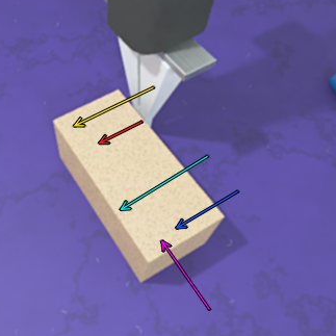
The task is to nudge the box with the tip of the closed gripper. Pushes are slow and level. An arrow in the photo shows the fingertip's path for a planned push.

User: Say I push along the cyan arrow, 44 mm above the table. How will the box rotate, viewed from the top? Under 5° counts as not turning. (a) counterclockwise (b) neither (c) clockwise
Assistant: c
